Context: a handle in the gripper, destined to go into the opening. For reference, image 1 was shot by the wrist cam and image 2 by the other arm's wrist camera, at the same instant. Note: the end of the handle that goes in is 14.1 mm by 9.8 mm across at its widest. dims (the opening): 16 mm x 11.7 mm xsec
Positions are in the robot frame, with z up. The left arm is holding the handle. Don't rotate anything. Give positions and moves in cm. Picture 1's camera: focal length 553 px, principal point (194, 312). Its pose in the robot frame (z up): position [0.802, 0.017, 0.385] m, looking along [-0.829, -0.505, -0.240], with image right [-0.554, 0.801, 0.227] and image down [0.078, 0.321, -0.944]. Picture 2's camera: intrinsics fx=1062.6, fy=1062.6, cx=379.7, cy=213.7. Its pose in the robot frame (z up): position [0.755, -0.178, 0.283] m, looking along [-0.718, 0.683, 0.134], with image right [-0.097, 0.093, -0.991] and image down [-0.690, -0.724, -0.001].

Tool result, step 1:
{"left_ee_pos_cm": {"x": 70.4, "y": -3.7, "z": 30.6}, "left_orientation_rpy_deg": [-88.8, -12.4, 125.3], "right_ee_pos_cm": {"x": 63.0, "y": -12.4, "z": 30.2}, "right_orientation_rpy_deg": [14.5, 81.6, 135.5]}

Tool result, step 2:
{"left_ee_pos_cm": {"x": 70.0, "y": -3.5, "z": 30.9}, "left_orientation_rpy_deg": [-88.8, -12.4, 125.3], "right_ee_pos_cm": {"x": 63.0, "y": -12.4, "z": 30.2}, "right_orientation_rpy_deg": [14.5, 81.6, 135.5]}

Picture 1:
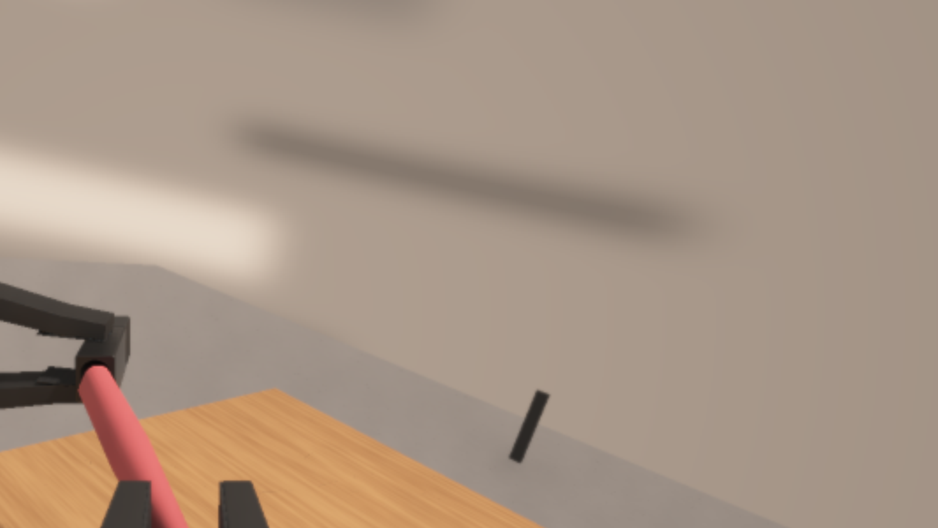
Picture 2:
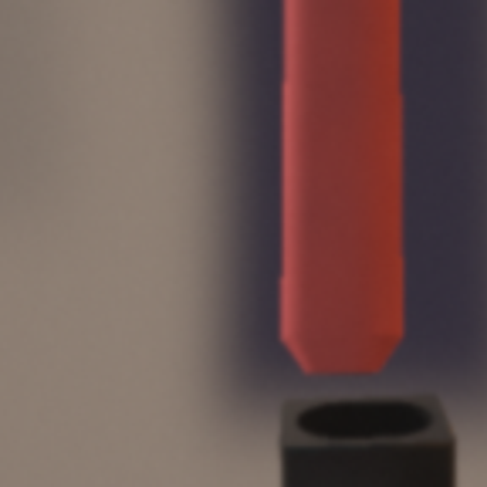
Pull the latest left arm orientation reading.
[-88.8, -12.4, 125.3]
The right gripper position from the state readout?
{"x": 63.0, "y": -12.4, "z": 30.2}
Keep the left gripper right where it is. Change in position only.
{"x": 0.0, "y": 0.0, "z": 0.0}
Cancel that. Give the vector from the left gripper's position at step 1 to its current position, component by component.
{"x": -0.4, "y": 0.2, "z": 0.3}
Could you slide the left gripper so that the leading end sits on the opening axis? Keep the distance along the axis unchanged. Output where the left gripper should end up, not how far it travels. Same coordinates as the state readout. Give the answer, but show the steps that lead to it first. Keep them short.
Now at {"x": 70.0, "y": -3.5, "z": 30.9}
Move by {"x": 0.0, "y": 0.1, "z": -0.2}
x: 70.0 + 0.0 = 70.0
y: -3.5 + 0.1 = -3.4
z: 30.9 - 0.2 = 30.7
Answer: {"x": 70.0, "y": -3.4, "z": 30.7}
